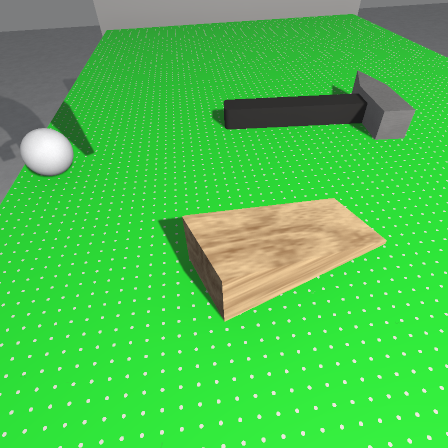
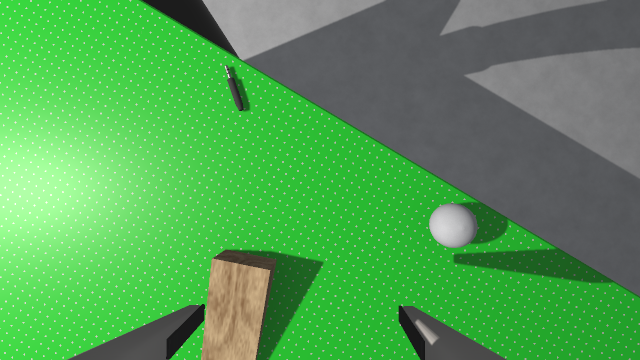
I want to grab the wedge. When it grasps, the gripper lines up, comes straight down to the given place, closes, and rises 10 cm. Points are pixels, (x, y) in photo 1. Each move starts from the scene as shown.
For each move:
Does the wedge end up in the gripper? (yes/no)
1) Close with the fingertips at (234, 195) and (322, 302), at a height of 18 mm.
yes
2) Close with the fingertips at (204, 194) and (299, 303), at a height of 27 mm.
yes
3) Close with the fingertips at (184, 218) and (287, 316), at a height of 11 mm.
yes
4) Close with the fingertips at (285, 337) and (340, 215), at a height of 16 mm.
no
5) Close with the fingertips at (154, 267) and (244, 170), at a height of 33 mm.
no
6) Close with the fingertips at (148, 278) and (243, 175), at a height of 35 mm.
no
